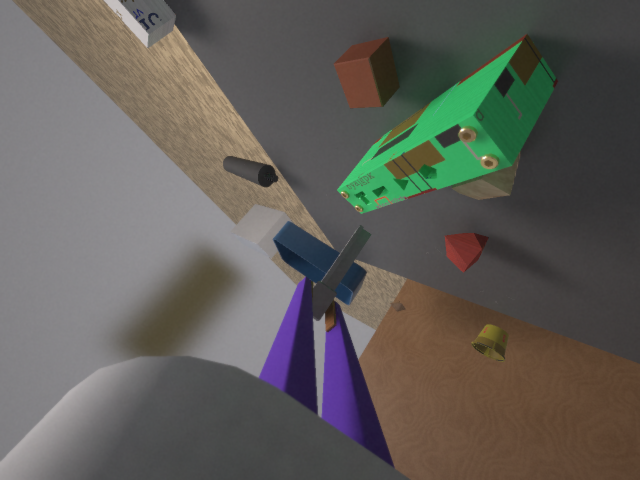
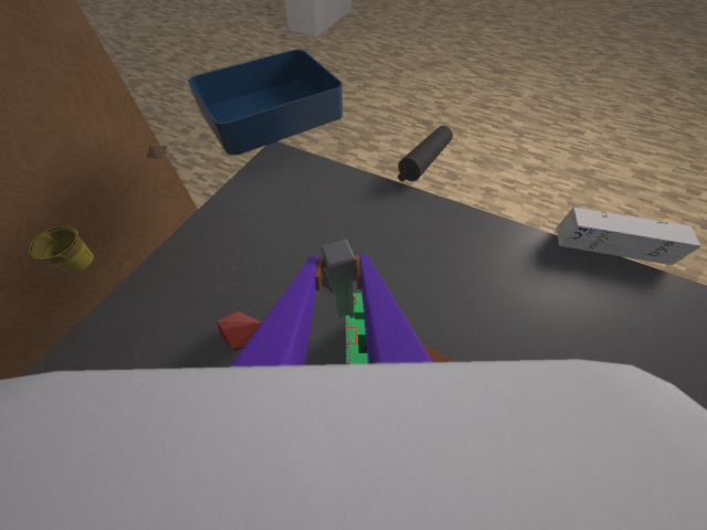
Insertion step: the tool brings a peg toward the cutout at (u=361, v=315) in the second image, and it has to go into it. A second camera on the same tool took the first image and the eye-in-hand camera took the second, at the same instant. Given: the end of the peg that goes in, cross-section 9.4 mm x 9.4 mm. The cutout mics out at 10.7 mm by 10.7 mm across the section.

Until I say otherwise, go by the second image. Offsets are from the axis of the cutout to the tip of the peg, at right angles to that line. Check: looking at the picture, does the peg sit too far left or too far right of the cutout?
Too far left
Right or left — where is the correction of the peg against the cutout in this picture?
Right
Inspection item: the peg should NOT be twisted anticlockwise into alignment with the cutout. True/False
True
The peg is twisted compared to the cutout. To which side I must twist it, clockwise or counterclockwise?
Clockwise
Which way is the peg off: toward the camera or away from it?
Toward the camera, 7.7 mm.
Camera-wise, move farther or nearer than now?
Farther
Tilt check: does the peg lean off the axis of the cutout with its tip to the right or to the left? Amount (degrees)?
Right, 2 degrees
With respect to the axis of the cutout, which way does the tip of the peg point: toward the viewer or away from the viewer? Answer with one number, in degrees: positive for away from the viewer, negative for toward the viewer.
-1
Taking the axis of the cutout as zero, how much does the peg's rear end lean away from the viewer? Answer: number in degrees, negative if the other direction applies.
1
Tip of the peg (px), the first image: (364, 231)
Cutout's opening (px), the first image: (363, 198)
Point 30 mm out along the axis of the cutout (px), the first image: (339, 231)
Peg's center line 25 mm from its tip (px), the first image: (343, 262)
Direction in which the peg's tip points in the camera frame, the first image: [0.56, -0.78, 0.28]
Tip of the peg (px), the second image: (344, 313)
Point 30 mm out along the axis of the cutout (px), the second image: (363, 295)
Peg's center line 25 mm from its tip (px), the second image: (342, 293)
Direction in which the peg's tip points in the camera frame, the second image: [0.03, 0.57, 0.82]
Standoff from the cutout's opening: 20.6 mm
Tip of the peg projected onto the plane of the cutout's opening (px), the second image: (345, 326)
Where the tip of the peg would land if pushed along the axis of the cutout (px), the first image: (381, 208)
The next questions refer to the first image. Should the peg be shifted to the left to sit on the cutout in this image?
Yes
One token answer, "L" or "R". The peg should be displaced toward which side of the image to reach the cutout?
L
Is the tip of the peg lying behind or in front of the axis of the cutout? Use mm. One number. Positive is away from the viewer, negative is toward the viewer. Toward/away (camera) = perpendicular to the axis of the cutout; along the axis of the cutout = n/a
-3.1
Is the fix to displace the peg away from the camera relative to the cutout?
Yes
